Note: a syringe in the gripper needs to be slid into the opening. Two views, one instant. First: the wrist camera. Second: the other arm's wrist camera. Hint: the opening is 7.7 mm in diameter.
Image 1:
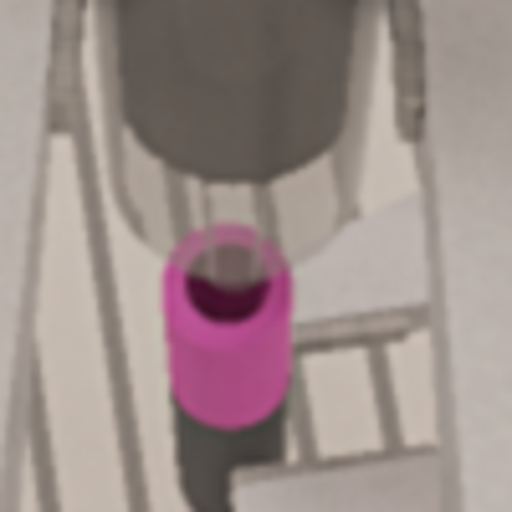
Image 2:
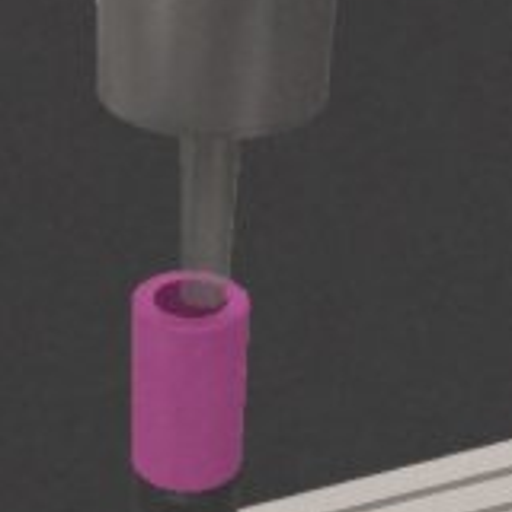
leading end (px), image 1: (233, 265)
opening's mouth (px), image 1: (227, 284)
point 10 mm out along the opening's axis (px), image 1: (226, 239)
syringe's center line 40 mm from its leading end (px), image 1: (236, 54)
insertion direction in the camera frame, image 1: [0.03, 0.60, 0.80]
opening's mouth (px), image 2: (190, 298)
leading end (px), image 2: (203, 295)
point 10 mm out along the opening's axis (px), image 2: (192, 211)
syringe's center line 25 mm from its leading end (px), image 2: (213, 63)
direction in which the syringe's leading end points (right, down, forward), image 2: [-0.02, 0.83, 0.56]
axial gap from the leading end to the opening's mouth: 0.9 mm
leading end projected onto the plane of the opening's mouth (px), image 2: (203, 302)
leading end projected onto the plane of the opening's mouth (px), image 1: (233, 269)
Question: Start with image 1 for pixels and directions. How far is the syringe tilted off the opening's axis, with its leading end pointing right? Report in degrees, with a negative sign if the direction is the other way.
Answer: -0.7
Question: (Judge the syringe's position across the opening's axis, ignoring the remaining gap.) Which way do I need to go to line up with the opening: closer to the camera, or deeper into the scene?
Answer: Closer to the camera.
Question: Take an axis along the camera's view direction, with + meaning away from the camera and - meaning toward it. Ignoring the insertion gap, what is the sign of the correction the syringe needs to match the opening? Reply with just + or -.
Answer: -
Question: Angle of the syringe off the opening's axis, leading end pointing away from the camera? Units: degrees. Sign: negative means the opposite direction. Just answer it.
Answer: -0.6
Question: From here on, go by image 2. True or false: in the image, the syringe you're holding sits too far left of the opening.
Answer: False
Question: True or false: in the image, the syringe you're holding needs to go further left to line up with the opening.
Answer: True
